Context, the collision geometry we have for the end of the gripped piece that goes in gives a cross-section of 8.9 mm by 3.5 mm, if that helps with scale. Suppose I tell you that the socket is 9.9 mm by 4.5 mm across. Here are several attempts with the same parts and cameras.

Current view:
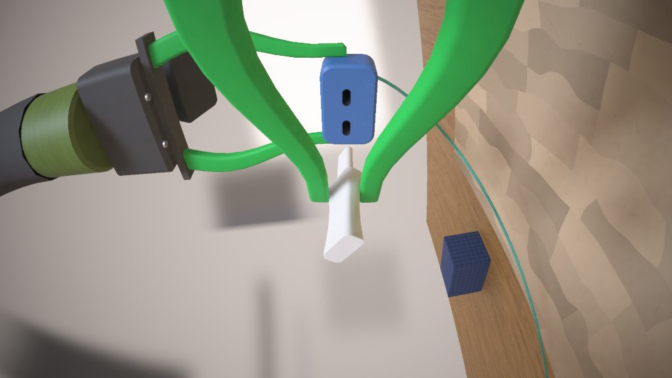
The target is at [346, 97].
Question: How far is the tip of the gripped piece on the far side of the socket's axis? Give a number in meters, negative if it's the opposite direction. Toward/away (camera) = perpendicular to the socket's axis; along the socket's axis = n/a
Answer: 0.0096
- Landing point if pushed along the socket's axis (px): [345, 113]

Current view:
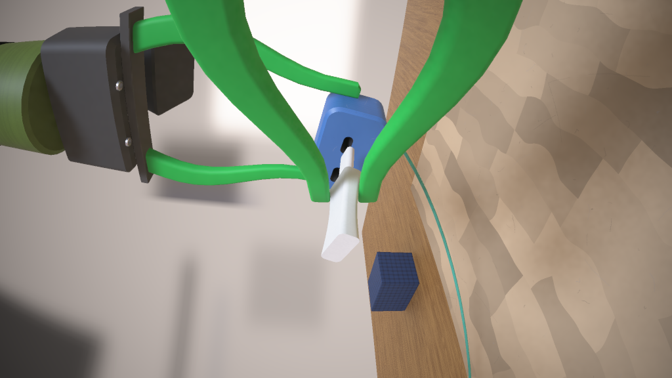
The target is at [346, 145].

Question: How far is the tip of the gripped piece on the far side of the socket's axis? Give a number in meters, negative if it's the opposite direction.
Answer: -0.0013
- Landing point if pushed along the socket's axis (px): [347, 143]

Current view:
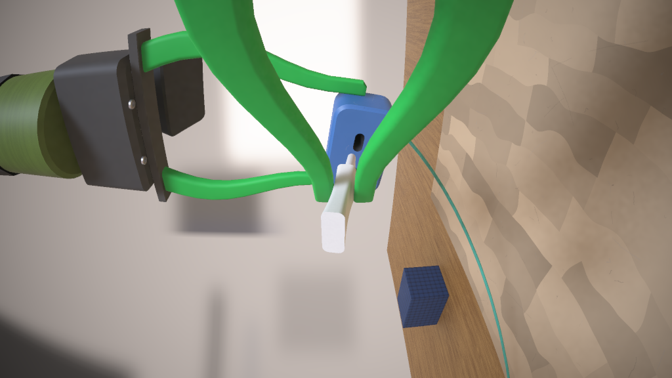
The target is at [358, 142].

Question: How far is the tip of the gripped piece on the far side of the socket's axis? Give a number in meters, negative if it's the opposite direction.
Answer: 0.0046
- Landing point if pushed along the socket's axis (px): [351, 151]

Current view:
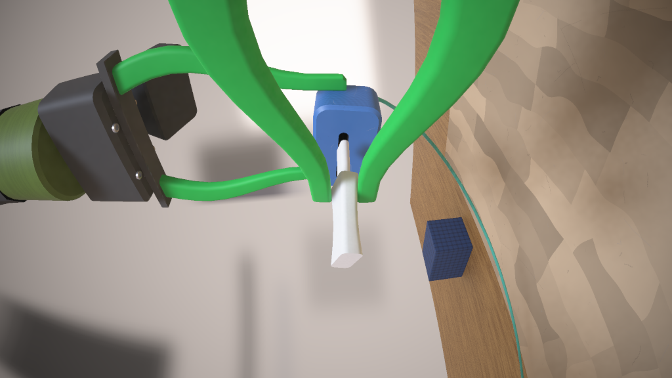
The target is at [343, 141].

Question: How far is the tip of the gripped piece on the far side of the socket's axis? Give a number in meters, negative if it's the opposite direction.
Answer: -0.0027
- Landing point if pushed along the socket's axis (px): [342, 136]

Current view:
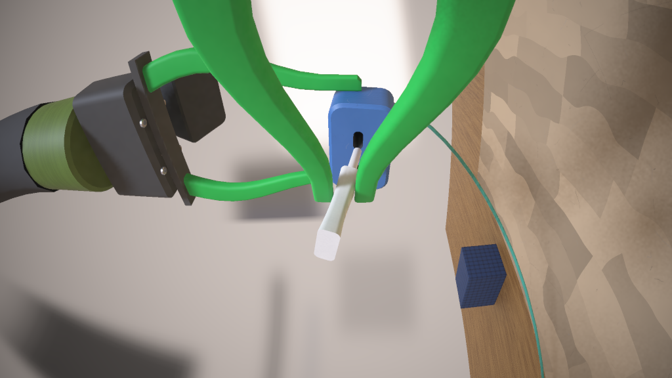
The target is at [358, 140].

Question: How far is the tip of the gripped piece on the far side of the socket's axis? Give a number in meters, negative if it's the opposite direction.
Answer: 0.0031
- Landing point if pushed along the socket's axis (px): [357, 146]

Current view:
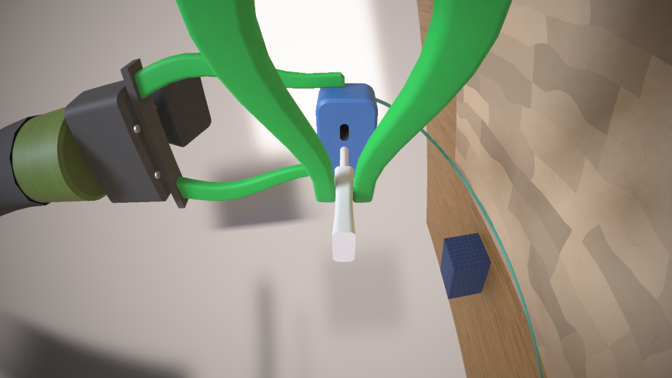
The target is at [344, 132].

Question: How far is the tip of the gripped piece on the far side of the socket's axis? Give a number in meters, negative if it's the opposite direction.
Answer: 0.0000
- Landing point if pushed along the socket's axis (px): [344, 132]
